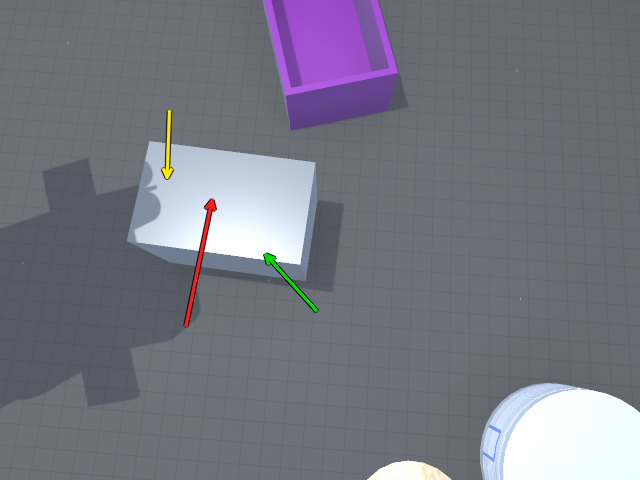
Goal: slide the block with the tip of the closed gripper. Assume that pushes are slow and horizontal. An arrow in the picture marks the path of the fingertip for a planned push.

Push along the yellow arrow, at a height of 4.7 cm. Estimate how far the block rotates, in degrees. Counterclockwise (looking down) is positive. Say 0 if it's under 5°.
22
